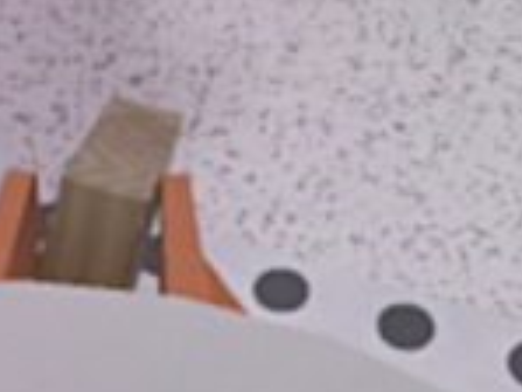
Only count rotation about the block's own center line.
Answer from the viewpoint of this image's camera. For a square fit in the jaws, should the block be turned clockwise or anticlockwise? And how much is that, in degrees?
Anticlockwise, 13.4°
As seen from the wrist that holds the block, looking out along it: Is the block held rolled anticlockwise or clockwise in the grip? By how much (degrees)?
Clockwise, 13.4°
